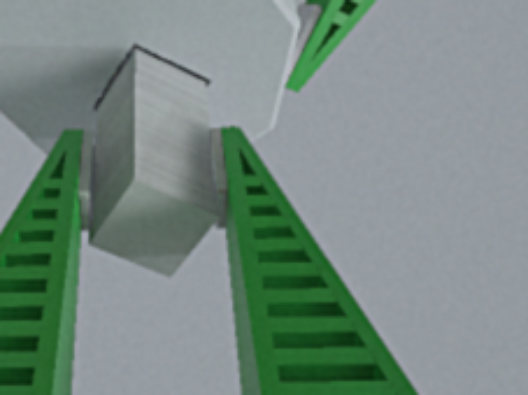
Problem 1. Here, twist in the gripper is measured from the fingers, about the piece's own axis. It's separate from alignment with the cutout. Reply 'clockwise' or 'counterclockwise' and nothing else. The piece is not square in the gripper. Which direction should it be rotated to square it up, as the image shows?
counterclockwise
